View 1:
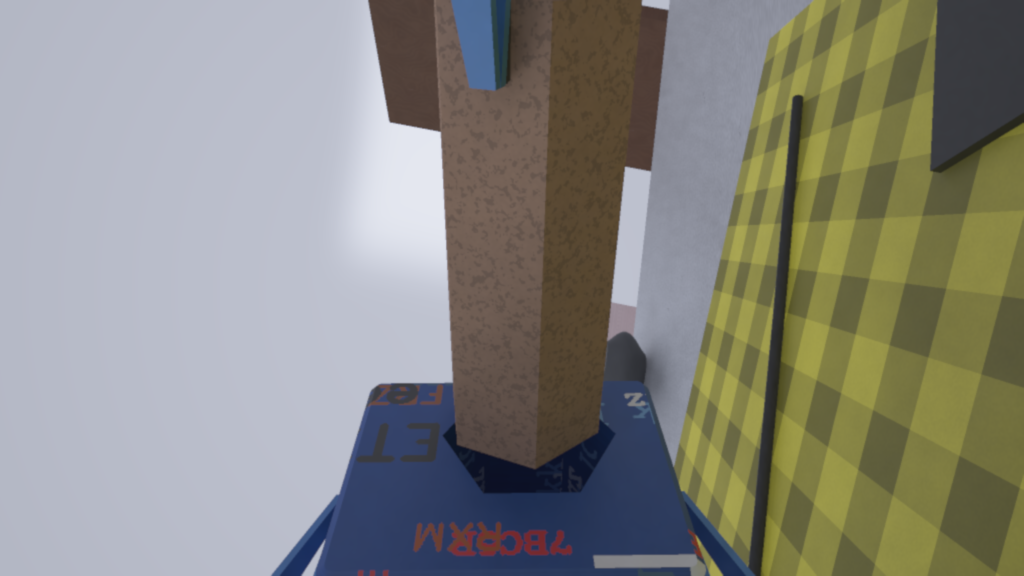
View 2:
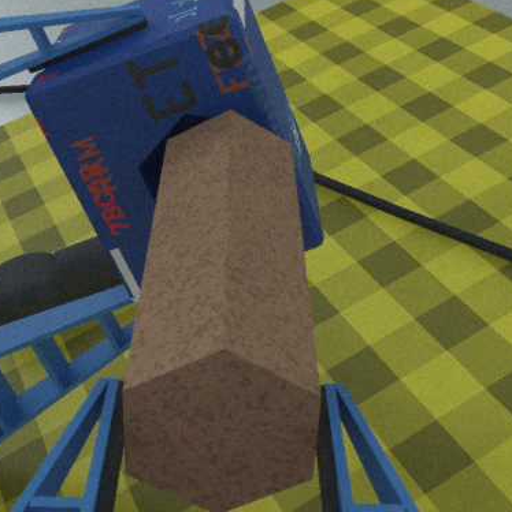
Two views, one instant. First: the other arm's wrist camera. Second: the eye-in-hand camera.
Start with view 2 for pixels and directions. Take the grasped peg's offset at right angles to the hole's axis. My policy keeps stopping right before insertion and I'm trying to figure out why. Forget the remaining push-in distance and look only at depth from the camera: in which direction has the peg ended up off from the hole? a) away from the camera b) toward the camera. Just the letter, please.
b

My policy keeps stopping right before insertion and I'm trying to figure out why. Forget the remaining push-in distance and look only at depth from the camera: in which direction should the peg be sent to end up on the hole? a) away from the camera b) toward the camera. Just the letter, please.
a

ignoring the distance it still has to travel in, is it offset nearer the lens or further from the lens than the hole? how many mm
nearer the lens, 3.2 mm

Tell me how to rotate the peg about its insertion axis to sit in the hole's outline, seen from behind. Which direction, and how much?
Counterclockwise, 23.0 degrees

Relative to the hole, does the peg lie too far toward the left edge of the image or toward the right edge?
It lies too far toward the right edge.

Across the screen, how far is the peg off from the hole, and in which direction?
3.8 mm to the right

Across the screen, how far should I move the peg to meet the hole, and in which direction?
3.8 mm to the left
